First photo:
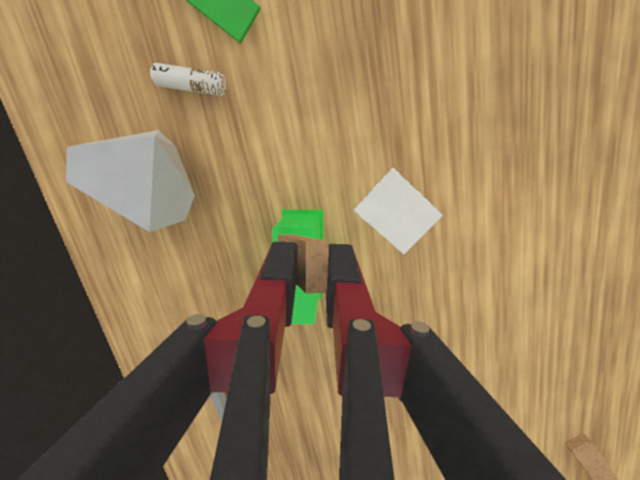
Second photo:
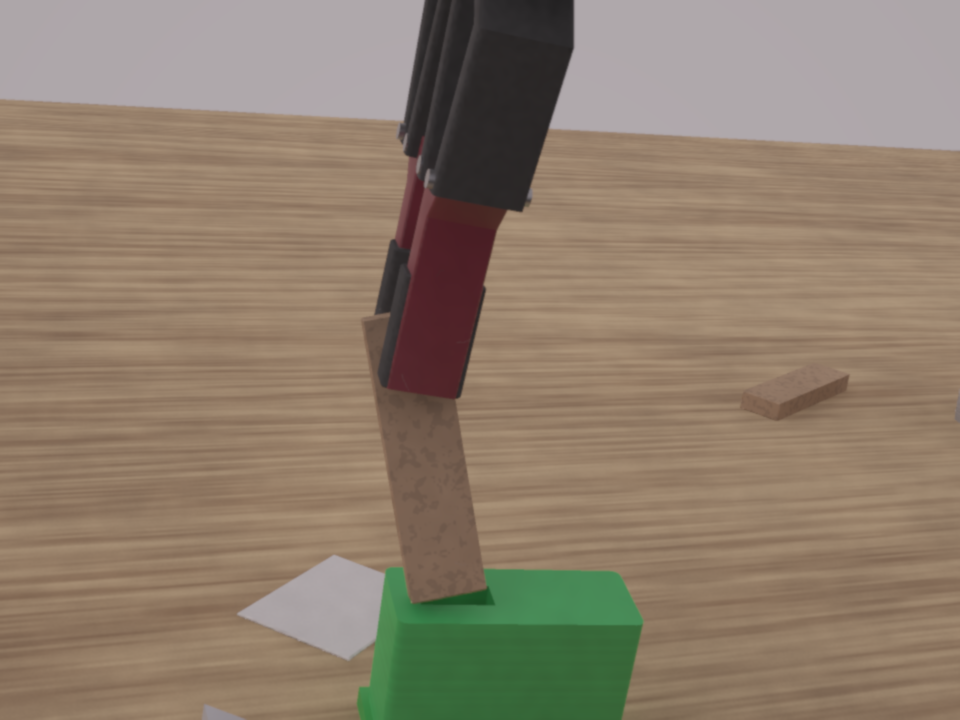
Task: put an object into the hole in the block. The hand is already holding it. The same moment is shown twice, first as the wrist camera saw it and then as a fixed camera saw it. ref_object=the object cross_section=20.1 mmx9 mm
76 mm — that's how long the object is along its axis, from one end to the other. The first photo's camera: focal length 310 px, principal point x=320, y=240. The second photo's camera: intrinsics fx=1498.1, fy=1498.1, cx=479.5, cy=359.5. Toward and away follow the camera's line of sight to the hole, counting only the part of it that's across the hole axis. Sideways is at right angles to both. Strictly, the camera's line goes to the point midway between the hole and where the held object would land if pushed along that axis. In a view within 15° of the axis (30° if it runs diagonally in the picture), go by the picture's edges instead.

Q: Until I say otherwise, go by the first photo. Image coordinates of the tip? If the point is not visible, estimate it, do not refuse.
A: x=285, y=250
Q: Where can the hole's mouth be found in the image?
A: x=293, y=254
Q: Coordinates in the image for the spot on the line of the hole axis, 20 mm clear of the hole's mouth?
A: x=288, y=265
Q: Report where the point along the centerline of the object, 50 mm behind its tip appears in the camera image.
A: x=302, y=259
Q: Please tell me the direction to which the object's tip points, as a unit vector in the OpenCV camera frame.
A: [-0.27, -0.05, 0.96]
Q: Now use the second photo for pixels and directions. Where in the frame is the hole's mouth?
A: x=455, y=595
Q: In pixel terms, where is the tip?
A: x=447, y=593
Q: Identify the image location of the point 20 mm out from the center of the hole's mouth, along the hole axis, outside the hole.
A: x=465, y=531
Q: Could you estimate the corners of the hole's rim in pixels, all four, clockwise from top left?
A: x=415, y=585, x=488, y=586, x=495, y=605, x=421, y=604
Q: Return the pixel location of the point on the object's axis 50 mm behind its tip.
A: x=416, y=409
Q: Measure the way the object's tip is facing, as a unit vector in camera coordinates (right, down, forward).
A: [0.16, 0.98, 0.11]
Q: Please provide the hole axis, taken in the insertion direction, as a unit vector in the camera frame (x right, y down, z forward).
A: [-0.14, 0.91, 0.40]
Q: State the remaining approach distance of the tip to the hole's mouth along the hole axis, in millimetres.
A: 3.8 mm
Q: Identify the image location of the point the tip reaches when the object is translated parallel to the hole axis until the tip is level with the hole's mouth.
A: x=445, y=605
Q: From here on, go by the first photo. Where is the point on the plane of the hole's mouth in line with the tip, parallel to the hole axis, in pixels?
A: x=286, y=248
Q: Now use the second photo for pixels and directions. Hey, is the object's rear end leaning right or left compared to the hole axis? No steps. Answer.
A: left
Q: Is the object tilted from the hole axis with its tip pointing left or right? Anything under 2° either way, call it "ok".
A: right
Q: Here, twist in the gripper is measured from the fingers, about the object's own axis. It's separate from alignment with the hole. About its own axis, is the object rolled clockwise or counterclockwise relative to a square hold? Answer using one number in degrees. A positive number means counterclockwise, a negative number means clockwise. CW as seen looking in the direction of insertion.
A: 2
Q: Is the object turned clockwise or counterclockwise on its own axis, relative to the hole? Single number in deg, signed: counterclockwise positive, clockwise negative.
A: -2
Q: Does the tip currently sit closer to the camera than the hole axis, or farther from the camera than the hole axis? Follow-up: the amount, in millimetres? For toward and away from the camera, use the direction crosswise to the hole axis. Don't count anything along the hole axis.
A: closer, 5.6 mm
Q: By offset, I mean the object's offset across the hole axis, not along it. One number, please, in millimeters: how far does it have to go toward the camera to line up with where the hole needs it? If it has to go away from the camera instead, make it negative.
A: -5.6 mm
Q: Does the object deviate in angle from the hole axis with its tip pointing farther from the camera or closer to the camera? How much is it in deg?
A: closer, 16°
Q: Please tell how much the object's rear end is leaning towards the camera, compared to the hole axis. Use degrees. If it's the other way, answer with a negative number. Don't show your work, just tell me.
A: -16
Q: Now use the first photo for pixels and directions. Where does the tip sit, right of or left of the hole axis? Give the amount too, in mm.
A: left, 5.9 mm
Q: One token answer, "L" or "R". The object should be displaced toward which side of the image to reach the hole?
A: R
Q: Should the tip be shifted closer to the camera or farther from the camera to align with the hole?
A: farther
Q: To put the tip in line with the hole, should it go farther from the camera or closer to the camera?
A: farther
